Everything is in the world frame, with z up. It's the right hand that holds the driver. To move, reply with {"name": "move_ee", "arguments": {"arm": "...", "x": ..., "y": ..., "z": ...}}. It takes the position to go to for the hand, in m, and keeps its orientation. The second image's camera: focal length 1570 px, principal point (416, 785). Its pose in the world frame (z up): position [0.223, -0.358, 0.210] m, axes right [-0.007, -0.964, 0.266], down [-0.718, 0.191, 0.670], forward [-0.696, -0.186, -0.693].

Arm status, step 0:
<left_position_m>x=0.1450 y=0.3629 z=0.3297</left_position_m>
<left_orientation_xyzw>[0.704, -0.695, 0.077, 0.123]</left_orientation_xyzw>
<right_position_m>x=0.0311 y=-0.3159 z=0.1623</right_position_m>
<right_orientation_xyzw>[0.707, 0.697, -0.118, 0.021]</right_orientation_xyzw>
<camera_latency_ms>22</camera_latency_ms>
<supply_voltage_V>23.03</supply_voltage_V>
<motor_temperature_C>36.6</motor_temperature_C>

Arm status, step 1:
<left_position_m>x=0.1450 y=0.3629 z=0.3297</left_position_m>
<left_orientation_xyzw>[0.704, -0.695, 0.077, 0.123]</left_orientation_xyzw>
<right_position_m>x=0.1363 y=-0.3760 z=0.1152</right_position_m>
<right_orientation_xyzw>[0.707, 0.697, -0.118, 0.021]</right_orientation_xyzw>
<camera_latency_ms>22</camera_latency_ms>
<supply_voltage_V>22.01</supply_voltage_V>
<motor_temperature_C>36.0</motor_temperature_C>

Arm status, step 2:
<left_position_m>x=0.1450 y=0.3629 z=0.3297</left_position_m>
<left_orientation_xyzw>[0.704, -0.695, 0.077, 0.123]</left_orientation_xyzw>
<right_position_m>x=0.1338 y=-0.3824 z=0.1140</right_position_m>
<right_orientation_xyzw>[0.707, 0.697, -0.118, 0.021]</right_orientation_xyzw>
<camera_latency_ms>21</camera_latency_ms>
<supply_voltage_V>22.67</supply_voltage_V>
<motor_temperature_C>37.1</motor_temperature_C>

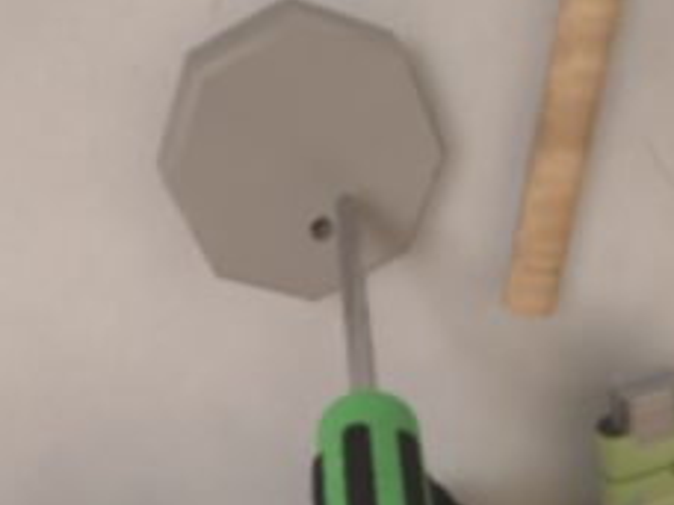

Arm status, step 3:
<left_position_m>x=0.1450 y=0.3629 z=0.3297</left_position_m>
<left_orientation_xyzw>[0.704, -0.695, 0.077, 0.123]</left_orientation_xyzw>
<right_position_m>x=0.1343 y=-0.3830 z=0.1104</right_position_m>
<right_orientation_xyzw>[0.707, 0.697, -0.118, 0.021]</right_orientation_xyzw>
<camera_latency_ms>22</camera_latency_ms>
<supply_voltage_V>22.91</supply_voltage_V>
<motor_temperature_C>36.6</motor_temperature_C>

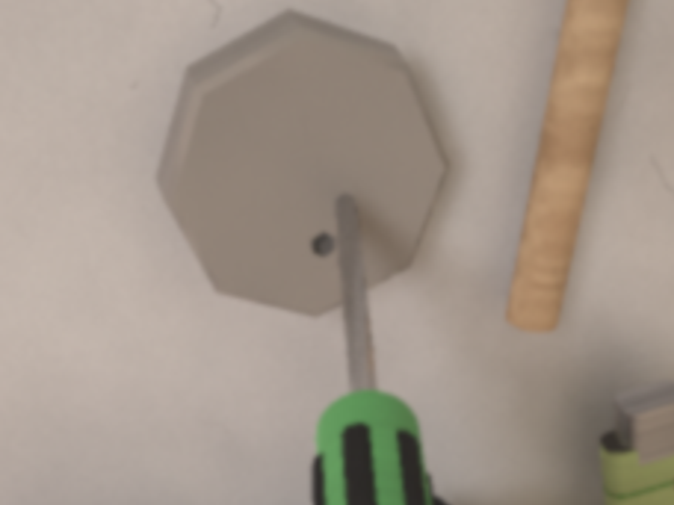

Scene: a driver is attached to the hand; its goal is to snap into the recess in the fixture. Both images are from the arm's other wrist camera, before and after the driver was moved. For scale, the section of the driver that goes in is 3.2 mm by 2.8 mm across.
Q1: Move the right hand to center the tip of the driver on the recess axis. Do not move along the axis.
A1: {"name": "move_ee", "arguments": {"arm": "right", "x": 0.1286, "y": -0.3798, "z": 0.1104}}
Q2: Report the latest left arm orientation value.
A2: [0.704, -0.695, 0.077, 0.123]
